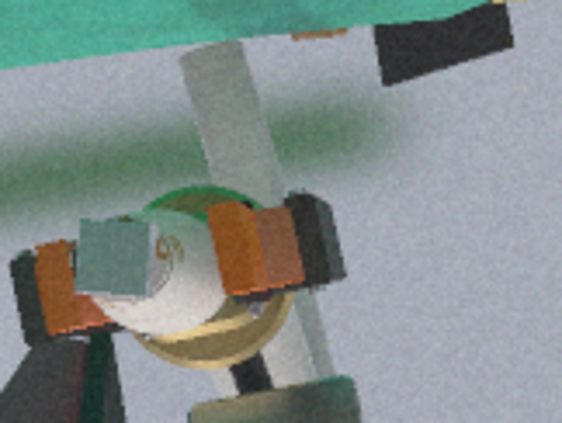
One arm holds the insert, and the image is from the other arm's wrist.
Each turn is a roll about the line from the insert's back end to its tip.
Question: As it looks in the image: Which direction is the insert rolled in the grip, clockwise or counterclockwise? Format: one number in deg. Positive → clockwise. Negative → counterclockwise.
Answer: +16
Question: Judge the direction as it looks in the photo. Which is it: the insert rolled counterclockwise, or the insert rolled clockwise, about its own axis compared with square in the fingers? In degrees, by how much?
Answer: Clockwise, 16°
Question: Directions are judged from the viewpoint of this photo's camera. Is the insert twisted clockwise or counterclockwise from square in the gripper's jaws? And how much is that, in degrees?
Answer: Clockwise, 16°
